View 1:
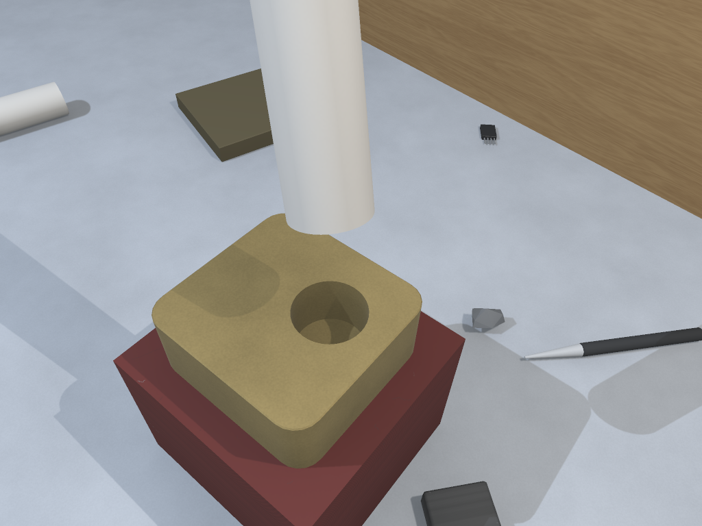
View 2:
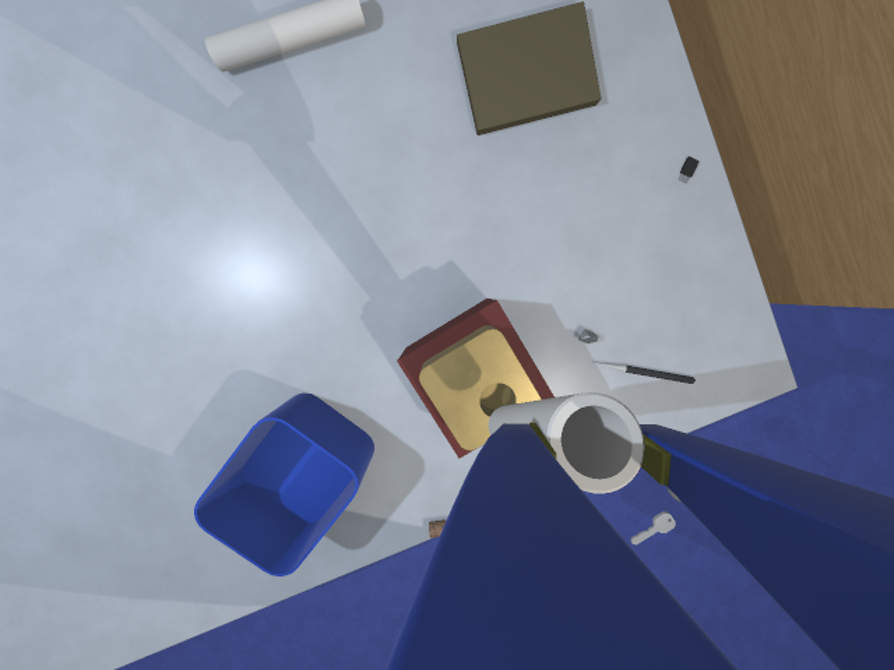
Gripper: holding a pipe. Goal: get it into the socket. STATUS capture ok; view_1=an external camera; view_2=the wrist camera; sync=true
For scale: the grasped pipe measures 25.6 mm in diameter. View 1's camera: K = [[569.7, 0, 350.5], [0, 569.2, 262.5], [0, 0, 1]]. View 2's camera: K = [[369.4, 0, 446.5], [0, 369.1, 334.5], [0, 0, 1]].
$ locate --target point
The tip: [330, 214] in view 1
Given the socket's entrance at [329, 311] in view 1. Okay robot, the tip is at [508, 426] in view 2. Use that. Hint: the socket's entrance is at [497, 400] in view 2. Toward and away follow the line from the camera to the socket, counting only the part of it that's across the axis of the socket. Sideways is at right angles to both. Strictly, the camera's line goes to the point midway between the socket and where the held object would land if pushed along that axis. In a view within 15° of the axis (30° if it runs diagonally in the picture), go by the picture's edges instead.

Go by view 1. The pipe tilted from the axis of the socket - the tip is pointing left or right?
right
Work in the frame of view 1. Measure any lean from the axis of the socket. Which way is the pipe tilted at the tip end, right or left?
Right
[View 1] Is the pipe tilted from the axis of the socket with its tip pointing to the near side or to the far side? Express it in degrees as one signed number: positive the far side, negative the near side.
-18.3
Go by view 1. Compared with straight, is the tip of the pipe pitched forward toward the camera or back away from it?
The tip is pitched forward toward the camera.
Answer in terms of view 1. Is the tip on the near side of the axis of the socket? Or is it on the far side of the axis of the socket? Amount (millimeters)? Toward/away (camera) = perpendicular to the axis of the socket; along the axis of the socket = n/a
near side, 1 mm
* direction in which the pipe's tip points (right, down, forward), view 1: [0.09, 0.86, 0.50]
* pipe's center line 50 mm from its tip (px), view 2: [525, 429]
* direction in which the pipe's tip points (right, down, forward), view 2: [0.00, 0.21, 0.98]
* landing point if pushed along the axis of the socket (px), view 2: [497, 402]
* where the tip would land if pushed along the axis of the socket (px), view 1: [331, 314]
